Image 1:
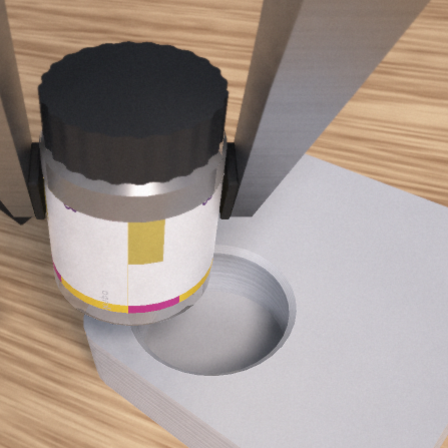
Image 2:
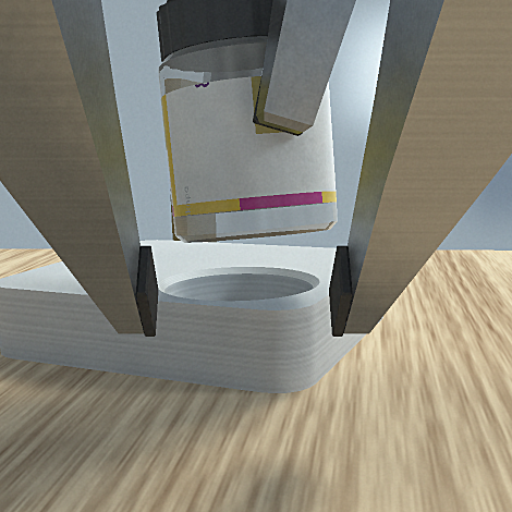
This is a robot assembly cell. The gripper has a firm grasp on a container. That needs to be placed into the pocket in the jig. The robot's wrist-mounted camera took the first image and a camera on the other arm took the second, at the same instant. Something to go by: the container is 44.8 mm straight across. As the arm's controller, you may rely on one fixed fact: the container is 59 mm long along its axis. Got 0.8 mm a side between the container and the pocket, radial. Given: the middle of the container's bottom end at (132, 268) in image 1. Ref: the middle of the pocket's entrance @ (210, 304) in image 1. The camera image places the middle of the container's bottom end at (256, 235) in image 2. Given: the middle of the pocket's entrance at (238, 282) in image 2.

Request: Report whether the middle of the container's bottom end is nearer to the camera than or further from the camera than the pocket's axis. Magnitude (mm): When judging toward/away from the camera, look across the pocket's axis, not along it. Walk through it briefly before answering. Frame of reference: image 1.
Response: Image 1: leading end at (132, 268), pocket at (210, 304)
Image 2: leading end at (256, 235), pocket at (238, 282)
Let g be the gap along the axis, d the offset away from image 1's camera, and s the offset to the right in image 1
s ≈ -21.5 mm
In image 1 it looks 11.3 mm out along the axis: 0.63 g + 0.78 d + 0.07 s = 11.3
In image 2 it looks 12.7 mm out along the axis: 0.98 g - 0.07 d + 0.19 s = 12.7
Solving: g = 17.3 mm, d = 2.4 mm
Final answer: further, 2.4 mm
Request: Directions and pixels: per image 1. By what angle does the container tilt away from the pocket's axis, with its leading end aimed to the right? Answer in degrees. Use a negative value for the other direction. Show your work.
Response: Leading end at (132, 268)
50 mm back along its center line: (133, 120)
If it were straight, that would be at (104, 125)
The difference has a component of 28.8 px to the right
At about 4.27 px/mm, that's 28.8 / 4.27 = 6.7 mm
Its top leans asin(6.7 / 50) = 8° that way, so its leading end points to the left
Final answer: -8
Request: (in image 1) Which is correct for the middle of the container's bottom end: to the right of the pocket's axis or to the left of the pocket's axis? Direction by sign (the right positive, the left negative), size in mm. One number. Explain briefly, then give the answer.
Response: Leading end at (132, 268), pocket at (210, 304)
Gap along the axis ≈ 17.4 mm
Pushed straight in, it lands at (139, 306)
Its miss has a component of 70.5 px to the left
Scale that way ≈ 3.28 px/mm
Offset = 70.5 / 3.28 = 21.5 mm
Final answer: -21.5
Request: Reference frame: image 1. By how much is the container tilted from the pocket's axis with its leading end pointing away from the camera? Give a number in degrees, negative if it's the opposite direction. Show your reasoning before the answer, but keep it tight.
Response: Leading end at (132, 268)
50 mm back along its center line: (133, 120)
If it were straight, that would be at (104, 125)
The difference has a component of 2.2 px further from the camera
At about 2.42 px/mm, that's 2.2 / 2.42 = 0.9 mm
Its top leans asin(0.9 / 50) = 1° that way, so its leading end points nearer to the camera
Final answer: -1
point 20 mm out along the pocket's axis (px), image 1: (207, 259)
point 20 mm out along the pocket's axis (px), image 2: (236, 217)
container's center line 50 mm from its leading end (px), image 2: (240, 45)
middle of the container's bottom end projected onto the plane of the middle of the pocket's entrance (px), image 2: (257, 296)
